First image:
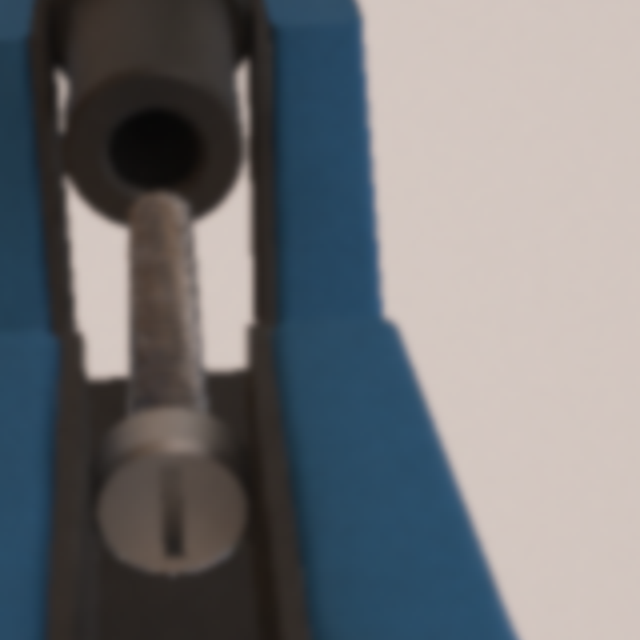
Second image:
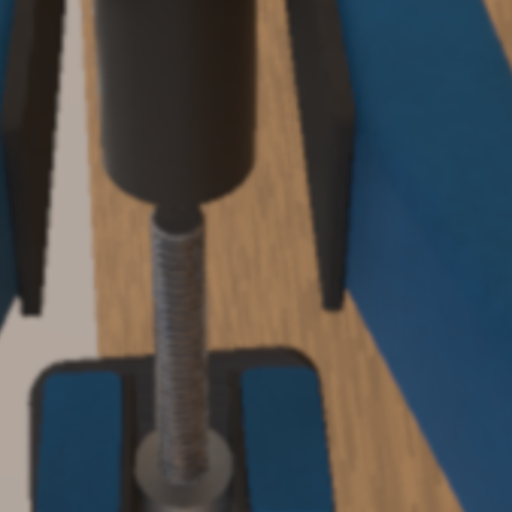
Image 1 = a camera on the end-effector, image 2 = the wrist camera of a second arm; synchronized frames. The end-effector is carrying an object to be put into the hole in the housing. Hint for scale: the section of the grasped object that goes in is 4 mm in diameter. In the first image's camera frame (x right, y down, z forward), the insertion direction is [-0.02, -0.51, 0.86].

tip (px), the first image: (160, 221)
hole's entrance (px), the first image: (154, 154)
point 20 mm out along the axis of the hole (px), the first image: (160, 328)
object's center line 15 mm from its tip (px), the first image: (166, 356)
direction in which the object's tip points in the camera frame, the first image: [-0.02, -0.51, 0.86]
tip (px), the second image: (177, 216)
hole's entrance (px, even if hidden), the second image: (178, 156)
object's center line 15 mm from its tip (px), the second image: (181, 368)
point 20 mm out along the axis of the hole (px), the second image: (183, 356)
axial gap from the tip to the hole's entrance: 2.6 mm
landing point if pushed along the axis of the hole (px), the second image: (176, 187)
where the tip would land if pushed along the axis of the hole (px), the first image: (159, 201)
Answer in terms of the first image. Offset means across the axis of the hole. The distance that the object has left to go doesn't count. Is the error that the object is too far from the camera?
Yes
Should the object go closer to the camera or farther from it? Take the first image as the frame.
Closer
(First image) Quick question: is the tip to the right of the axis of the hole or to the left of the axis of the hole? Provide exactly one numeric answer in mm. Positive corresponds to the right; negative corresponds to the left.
0.2
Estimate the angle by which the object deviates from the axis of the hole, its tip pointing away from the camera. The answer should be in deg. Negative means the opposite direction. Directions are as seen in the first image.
0
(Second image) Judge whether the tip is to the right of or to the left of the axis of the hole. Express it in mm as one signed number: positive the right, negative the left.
-0.2
